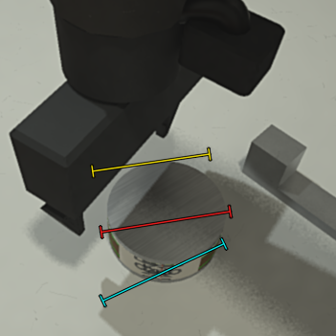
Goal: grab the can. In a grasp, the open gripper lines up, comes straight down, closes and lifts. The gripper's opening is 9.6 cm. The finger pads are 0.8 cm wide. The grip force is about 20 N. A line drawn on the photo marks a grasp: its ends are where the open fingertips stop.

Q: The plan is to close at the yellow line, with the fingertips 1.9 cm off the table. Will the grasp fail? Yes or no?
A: Yes
